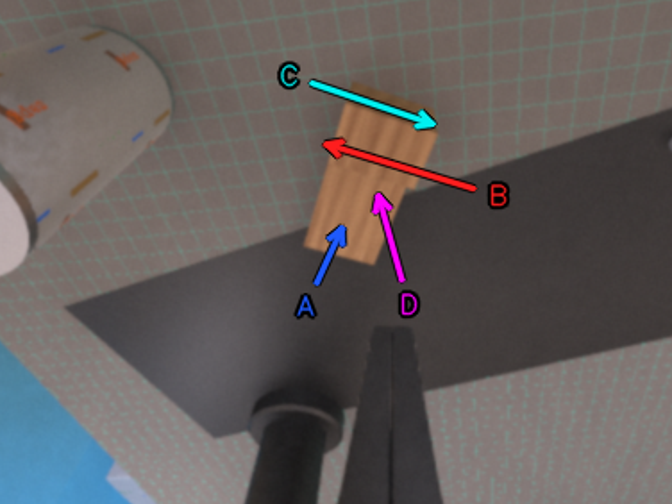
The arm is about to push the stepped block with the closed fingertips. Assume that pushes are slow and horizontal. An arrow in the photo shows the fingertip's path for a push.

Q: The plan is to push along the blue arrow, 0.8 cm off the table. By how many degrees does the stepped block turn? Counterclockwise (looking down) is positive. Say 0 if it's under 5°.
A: 0
